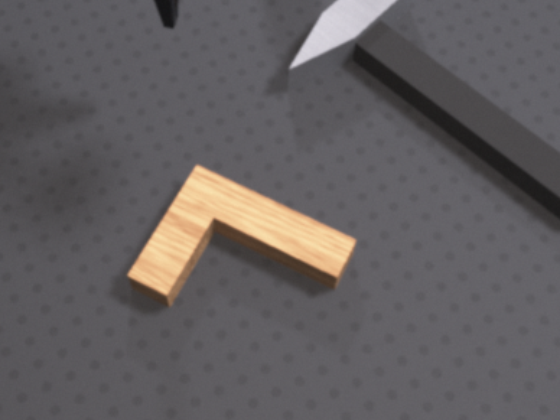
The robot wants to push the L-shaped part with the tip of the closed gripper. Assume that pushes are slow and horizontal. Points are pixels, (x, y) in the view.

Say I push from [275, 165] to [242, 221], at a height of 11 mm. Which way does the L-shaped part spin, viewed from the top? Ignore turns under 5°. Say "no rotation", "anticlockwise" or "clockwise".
no rotation

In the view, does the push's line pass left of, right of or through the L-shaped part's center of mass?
Through it

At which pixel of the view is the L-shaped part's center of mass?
[233, 235]

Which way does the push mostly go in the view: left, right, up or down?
down
